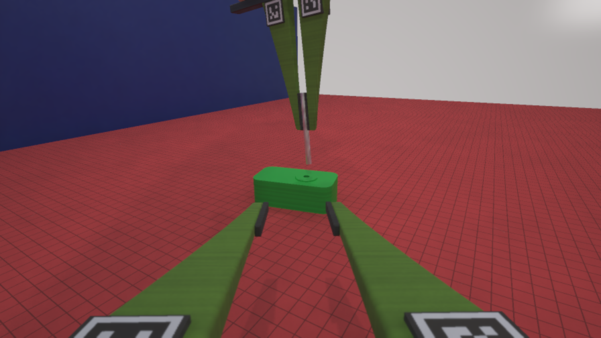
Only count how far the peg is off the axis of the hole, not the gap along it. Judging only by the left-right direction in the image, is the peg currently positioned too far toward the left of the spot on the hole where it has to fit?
No
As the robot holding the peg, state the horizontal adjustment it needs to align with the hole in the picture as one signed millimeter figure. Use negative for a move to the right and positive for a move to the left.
+2 mm
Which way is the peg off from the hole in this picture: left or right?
right
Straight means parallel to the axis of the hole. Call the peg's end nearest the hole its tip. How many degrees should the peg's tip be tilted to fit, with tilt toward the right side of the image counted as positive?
-4.6°
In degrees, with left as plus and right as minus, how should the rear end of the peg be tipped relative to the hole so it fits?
-4.6°
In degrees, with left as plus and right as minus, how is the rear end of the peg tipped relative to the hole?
+4.6°
